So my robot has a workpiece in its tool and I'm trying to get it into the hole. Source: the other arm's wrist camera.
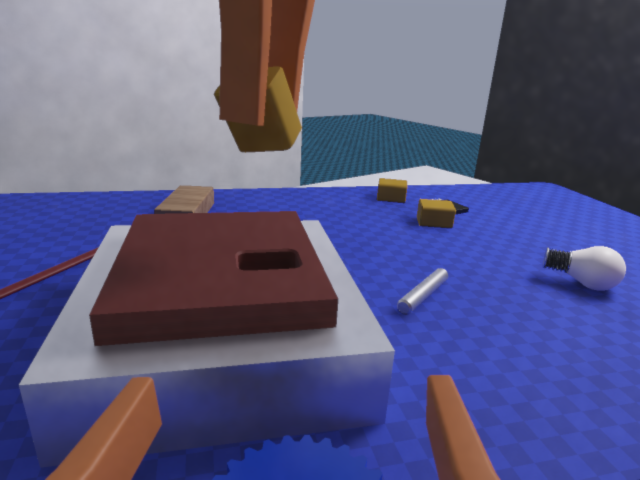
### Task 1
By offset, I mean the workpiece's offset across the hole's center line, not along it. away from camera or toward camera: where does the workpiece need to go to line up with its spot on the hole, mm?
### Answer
toward camera, 14.2 mm
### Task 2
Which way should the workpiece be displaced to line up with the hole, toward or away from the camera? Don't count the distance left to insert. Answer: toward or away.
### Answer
toward
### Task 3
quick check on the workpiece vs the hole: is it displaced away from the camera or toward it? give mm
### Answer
away from the camera, 14.2 mm
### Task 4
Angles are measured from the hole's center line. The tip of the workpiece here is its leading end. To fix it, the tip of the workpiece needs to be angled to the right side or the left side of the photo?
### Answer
It needs to be angled to the left side.
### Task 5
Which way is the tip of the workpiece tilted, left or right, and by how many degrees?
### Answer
Right, 19 degrees
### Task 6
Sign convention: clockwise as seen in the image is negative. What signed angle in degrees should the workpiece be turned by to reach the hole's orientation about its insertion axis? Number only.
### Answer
31
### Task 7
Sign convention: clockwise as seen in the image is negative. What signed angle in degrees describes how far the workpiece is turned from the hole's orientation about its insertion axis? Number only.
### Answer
-31
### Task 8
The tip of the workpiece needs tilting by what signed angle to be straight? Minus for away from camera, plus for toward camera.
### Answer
+21°
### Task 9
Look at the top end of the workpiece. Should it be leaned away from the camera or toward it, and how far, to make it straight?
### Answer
Away from the camera, 21 degrees
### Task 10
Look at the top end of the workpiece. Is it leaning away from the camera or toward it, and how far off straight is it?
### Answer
Toward the camera, 21 degrees
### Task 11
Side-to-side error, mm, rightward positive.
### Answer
0.7 mm
